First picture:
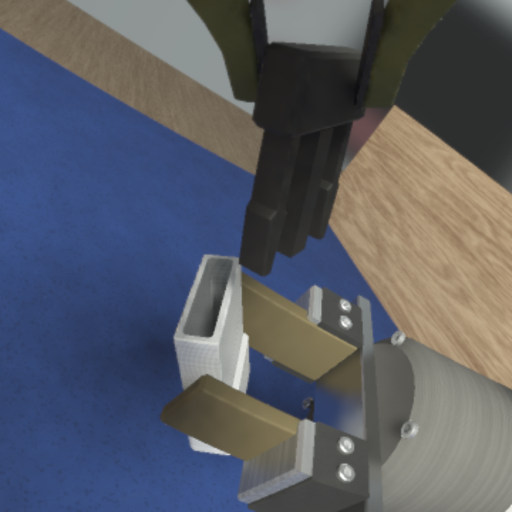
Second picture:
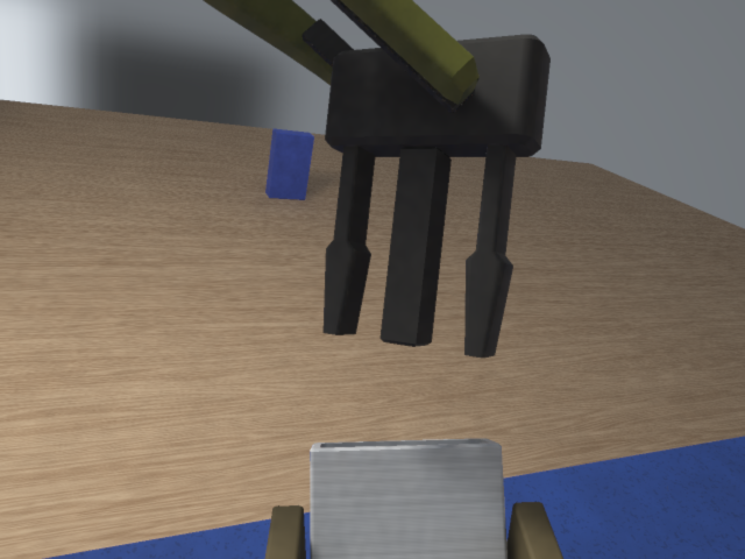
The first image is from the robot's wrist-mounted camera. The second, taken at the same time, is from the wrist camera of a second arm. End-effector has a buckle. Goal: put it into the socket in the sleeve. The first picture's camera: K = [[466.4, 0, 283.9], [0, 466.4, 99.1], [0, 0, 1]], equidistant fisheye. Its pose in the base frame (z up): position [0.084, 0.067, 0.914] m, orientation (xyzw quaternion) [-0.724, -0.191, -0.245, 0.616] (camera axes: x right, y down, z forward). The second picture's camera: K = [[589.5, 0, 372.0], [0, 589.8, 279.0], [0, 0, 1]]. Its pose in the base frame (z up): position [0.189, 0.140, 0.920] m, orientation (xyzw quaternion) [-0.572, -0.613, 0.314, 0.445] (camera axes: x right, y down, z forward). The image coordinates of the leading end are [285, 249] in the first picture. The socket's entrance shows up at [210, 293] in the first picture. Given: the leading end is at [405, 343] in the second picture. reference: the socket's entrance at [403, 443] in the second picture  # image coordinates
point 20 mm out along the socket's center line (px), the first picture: [204, 225]
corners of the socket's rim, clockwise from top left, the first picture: [208, 257], [234, 259], [212, 338], [181, 334]
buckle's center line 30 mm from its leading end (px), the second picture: [427, 143]
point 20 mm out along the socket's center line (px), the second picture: [400, 328]
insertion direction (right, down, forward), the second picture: [0.02, 0.99, -0.16]
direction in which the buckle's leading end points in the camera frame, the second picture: [-0.11, 0.99, -0.01]
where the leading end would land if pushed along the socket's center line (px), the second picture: [409, 456]
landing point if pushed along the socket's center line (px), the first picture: [283, 303]
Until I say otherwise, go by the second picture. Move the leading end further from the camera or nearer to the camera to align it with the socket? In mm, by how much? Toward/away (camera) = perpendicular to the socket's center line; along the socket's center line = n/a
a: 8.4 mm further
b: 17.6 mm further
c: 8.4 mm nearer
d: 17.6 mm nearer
b
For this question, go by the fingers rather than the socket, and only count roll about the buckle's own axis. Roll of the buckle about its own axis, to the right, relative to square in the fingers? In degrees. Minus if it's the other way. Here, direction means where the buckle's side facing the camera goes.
-28.6
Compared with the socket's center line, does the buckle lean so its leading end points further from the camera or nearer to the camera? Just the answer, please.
further
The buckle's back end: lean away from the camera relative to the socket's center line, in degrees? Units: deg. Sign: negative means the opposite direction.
-8.6
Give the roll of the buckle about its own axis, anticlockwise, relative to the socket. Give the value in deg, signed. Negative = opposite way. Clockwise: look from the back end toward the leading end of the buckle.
-29.2
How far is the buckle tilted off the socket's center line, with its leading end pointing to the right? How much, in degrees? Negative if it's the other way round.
-7.9
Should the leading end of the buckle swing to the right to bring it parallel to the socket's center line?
yes
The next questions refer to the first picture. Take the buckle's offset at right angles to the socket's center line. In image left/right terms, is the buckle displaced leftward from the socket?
No
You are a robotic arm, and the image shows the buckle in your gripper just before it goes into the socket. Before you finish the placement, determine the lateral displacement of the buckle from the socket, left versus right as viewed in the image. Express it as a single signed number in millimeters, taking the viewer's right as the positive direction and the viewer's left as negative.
+17.2 mm
